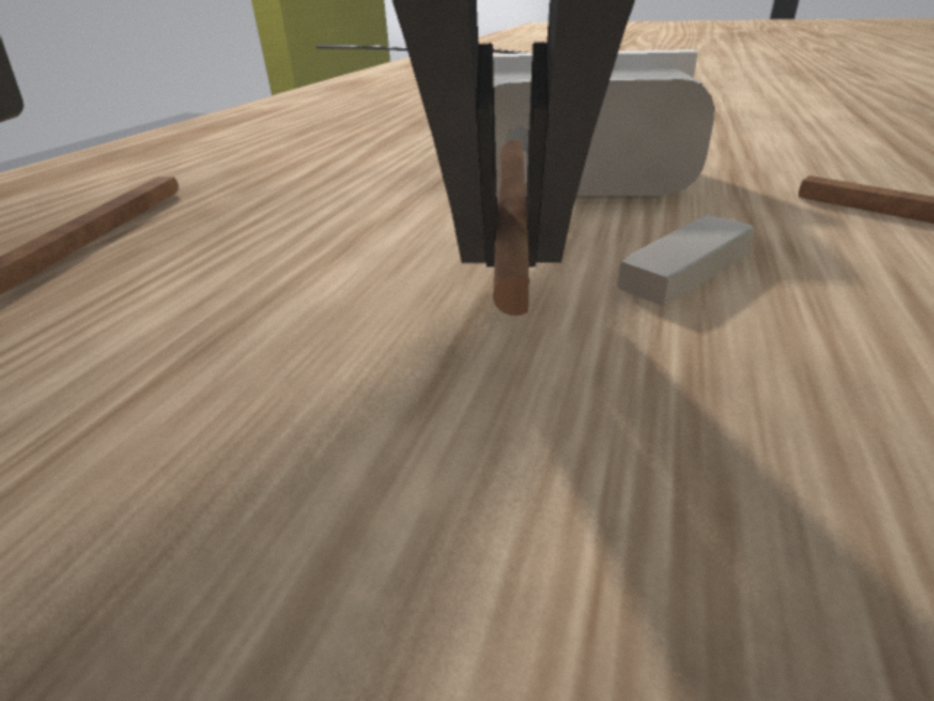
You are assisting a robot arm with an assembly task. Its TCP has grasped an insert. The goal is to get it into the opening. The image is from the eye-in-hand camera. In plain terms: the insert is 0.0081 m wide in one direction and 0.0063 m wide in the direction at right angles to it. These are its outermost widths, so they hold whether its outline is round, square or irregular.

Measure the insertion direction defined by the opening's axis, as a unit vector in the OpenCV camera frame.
[0.06, -0.55, 0.83]

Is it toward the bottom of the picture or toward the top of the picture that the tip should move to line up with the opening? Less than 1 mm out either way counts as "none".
none

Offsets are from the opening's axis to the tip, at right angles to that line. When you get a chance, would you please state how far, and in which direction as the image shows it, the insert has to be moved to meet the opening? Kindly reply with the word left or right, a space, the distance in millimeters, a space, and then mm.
right 1.4 mm

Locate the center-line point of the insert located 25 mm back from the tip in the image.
(515, 184)

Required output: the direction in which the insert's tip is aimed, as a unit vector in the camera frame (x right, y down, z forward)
[0.05, -0.60, 0.80]

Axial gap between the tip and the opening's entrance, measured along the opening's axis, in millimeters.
Unclear from nearly end-on: about 6 to 25 mm. A look from the side would settle it.

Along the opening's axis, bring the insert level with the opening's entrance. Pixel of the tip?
(515, 143)

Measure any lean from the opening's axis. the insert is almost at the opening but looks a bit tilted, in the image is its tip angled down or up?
its tip is angled up.

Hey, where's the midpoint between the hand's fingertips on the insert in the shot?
(511, 240)

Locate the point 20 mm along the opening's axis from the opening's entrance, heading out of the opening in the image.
(519, 159)

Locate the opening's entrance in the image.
(519, 141)

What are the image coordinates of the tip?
(514, 153)

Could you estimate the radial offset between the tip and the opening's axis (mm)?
1.5 mm
